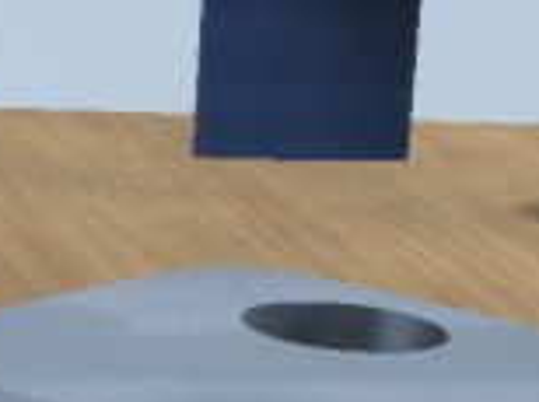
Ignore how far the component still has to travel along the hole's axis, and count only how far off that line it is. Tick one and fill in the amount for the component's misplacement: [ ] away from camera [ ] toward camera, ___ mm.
Toward camera, 2.7 mm

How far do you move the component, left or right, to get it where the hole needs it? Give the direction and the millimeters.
5.3 mm right

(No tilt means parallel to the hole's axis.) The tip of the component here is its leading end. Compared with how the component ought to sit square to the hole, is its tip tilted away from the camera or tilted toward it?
Toward it

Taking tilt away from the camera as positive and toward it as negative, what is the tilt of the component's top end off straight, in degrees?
+8°

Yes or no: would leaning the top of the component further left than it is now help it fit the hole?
no

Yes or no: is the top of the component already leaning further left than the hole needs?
yes

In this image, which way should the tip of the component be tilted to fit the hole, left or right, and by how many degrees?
Left, 4 degrees
